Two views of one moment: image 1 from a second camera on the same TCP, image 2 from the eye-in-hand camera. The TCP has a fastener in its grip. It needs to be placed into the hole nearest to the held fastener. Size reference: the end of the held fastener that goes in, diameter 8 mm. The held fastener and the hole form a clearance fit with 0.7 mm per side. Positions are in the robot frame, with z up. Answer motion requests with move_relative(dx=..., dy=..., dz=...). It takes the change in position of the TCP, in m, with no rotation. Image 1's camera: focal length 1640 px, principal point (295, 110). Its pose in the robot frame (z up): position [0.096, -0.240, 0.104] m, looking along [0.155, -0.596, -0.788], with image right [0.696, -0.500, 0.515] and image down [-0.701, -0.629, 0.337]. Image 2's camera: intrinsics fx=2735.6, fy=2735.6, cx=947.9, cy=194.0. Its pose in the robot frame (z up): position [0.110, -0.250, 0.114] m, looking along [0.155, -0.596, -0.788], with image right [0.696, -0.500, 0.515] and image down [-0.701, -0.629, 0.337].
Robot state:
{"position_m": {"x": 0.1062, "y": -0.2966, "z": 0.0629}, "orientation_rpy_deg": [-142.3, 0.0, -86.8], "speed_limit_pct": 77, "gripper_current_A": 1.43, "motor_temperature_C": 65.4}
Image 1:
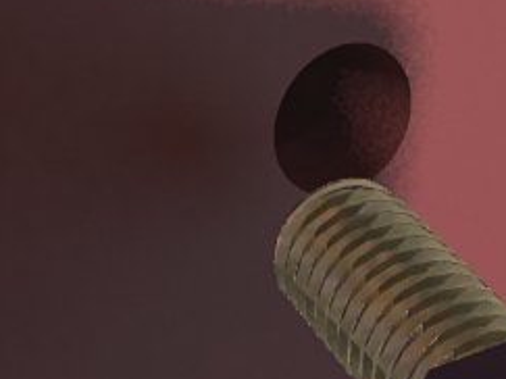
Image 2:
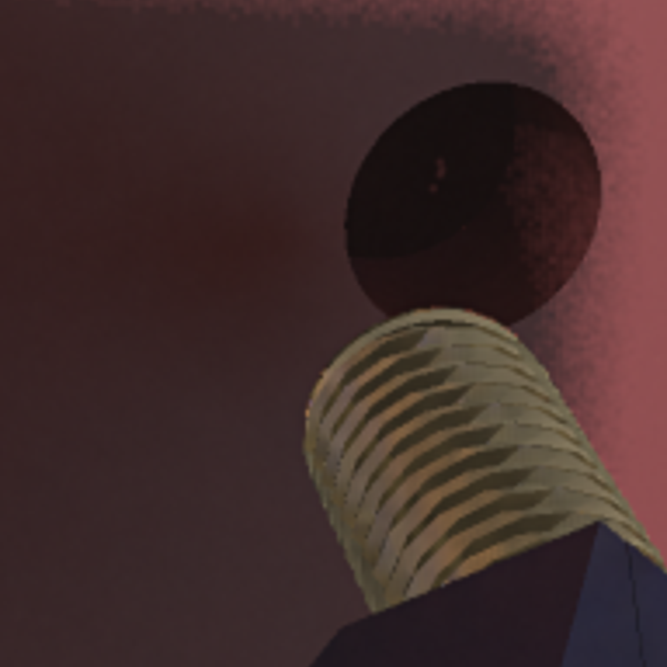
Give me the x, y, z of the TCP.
{"x": 0.1062, "y": -0.2966, "z": 0.0629}

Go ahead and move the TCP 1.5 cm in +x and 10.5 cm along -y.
move_relative(dx=0.0150, dy=-0.1050, dz=0.0000)
